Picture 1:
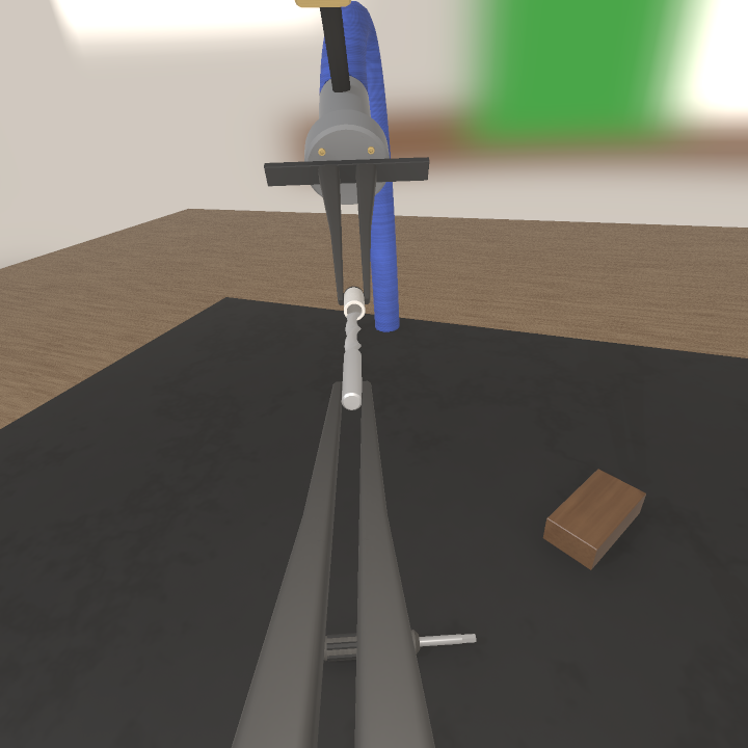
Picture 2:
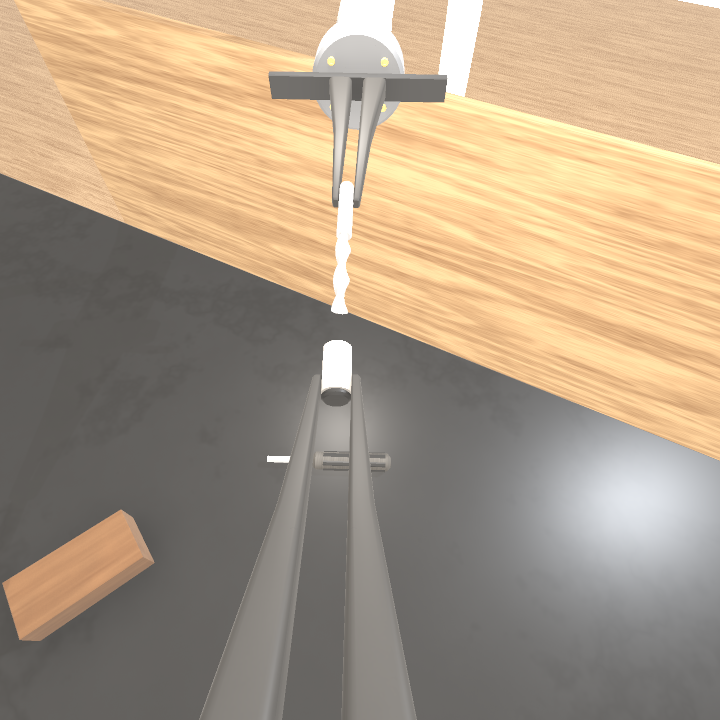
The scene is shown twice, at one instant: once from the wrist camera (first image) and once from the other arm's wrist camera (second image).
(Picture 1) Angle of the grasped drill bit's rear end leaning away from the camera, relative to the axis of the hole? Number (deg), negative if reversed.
-1

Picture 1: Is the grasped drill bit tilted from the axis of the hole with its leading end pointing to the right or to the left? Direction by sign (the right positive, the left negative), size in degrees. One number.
+1

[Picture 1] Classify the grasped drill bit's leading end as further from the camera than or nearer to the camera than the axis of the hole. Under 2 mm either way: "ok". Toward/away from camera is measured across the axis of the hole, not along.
nearer

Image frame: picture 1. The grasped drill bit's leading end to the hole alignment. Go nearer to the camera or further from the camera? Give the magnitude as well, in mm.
further, 4 mm
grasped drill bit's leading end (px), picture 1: (353, 315)
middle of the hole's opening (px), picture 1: (354, 311)
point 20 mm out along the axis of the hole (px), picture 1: (355, 326)
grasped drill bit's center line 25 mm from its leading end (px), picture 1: (353, 336)
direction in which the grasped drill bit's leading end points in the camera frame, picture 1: [-0.03, -0.49, 0.87]
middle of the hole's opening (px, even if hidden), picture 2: (337, 347)
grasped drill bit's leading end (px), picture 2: (339, 311)
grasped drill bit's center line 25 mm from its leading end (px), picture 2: (342, 266)
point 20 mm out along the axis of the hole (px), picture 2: (338, 308)
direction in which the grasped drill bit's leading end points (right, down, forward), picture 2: [-0.02, 0.85, -0.53]
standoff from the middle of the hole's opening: 15 mm
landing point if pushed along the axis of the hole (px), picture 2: (338, 341)
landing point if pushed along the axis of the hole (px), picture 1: (353, 304)
